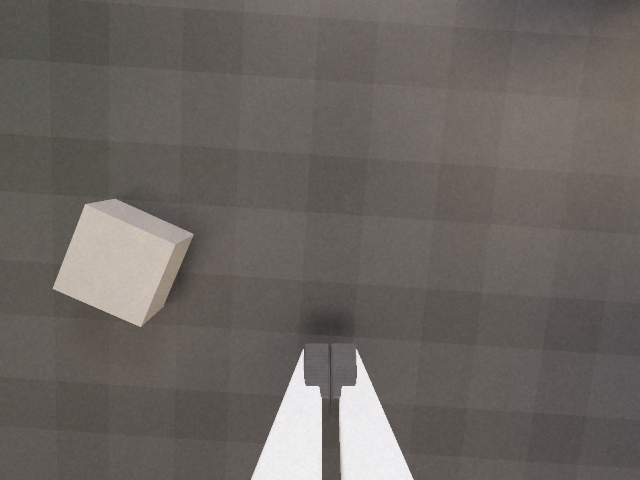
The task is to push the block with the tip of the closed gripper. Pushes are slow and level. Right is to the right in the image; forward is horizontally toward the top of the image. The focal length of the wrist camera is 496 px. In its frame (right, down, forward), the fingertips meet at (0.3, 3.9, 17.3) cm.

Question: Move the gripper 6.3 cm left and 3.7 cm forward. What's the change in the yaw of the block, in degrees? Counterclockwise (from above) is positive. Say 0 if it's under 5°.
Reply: 21

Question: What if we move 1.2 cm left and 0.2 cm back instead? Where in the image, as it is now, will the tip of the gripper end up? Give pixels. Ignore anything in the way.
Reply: (296, 357)

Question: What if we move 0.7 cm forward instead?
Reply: (329, 332)
